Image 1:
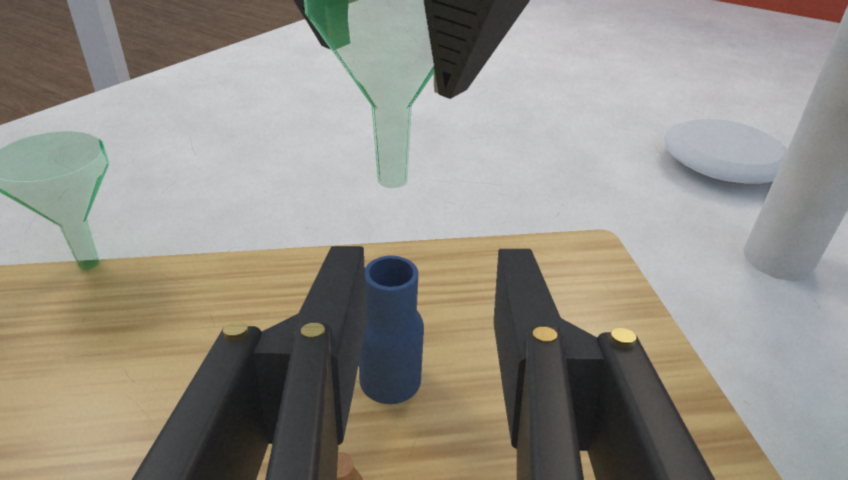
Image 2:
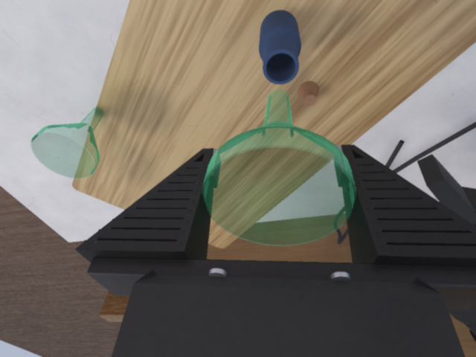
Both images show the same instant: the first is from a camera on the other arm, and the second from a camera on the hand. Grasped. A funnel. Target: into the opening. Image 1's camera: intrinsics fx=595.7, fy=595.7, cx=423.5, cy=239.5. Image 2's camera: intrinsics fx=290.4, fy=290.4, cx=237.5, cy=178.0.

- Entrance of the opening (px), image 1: [391, 272]
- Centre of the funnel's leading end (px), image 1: [392, 180]
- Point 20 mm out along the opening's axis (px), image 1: [391, 235]
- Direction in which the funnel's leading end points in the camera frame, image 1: [-0.02, 0.81, 0.59]
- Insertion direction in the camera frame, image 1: [-0.04, 0.80, 0.60]
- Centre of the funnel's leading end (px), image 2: [278, 99]
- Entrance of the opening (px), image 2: [280, 67]
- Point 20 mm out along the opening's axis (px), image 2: [281, 82]
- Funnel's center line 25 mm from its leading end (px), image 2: [278, 125]
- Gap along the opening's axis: 45 mm
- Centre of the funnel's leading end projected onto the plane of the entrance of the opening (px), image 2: [277, 64]
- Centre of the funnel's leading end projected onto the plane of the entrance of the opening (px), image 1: [391, 267]
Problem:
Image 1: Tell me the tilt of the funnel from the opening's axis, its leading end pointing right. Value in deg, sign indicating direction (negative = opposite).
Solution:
1
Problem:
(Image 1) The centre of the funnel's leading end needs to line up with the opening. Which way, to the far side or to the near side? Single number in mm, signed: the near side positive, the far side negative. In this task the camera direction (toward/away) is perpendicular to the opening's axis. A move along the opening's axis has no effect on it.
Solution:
3
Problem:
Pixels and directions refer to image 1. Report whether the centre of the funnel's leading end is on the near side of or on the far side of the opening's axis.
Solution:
Far side
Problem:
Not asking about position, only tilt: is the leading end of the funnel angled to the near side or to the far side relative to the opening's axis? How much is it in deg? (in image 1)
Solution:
1 degree to the near side
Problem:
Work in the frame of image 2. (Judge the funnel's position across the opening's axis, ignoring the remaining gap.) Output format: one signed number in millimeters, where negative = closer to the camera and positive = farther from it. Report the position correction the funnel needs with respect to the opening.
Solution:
2
